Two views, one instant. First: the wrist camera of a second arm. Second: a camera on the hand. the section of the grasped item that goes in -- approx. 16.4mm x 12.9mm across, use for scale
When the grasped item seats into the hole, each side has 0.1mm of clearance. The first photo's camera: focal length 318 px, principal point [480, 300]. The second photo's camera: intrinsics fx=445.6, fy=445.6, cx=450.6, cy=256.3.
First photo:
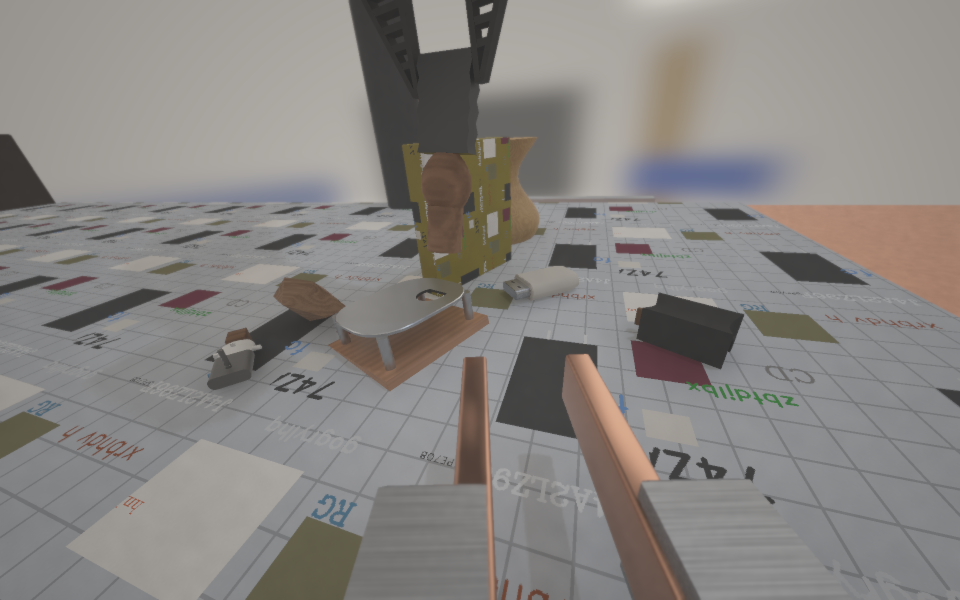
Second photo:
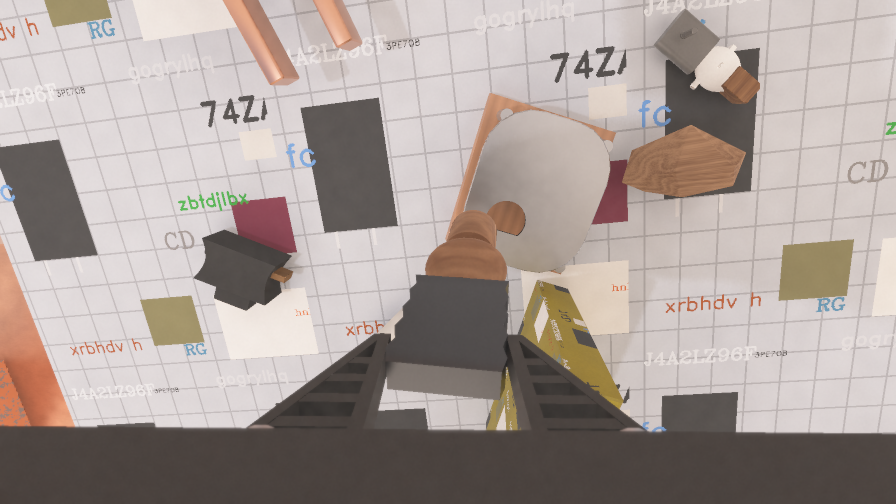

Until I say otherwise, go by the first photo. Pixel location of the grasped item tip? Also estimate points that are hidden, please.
[444, 250]

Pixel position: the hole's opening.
[431, 294]

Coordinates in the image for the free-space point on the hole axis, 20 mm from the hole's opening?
[424, 258]

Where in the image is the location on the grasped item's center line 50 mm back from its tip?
[447, 133]

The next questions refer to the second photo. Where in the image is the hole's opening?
[505, 220]

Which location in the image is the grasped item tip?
[474, 230]

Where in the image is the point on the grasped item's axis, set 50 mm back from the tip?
[458, 305]

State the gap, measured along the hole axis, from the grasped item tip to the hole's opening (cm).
2.50 cm

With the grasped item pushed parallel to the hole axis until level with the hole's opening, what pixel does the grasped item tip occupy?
[471, 216]

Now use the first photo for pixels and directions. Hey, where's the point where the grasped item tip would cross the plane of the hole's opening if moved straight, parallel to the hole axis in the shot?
[452, 297]

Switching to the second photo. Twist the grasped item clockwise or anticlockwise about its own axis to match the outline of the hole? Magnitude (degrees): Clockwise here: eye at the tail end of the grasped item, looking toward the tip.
clockwise, 15°

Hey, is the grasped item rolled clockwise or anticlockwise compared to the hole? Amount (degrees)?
anticlockwise, 15°

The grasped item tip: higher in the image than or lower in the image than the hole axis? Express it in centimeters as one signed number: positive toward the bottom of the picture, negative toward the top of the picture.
-0.20

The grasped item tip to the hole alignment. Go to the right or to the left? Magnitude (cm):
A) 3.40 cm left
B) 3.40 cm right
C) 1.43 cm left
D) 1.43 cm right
D

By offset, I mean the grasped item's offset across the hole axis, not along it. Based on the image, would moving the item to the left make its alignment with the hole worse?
Yes

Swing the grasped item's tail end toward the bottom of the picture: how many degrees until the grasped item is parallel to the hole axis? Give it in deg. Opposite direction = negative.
-9

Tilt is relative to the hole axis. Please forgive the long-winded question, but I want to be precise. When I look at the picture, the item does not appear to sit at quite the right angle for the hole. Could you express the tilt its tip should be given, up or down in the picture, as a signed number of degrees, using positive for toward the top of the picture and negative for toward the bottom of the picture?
-9°

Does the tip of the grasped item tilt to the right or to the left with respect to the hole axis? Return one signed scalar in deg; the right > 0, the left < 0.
+7

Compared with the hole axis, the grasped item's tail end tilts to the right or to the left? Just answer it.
left

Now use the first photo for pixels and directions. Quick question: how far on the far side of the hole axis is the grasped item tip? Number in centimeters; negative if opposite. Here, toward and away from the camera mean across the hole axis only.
-0.99

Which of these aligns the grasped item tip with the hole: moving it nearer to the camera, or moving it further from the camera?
further

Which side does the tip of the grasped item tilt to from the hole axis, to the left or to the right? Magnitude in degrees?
left, 11°
